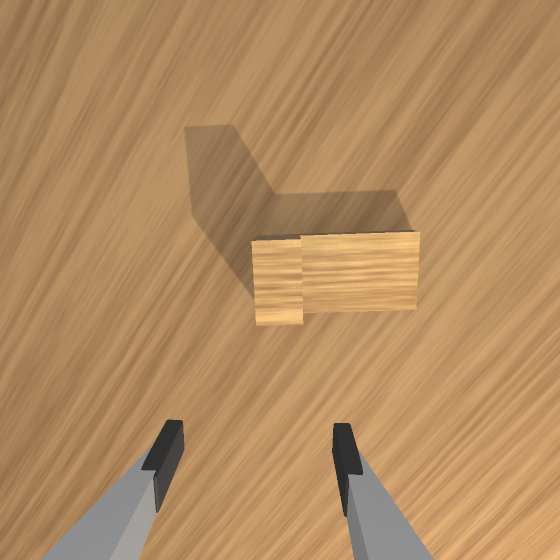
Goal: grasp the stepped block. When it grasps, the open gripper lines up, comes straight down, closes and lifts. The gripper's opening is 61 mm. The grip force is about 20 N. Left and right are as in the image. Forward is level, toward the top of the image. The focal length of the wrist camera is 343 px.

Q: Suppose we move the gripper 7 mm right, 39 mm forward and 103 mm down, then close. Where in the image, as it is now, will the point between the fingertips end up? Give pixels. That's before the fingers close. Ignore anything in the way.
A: (278, 285)

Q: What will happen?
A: It's held firmly, and lifts cleanly.

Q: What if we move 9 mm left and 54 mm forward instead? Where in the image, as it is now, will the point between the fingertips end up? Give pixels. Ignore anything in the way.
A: (233, 309)

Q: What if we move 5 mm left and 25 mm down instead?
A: (251, 402)

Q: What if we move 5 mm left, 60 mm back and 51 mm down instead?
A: (257, 466)

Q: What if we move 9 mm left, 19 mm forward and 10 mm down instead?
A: (238, 382)
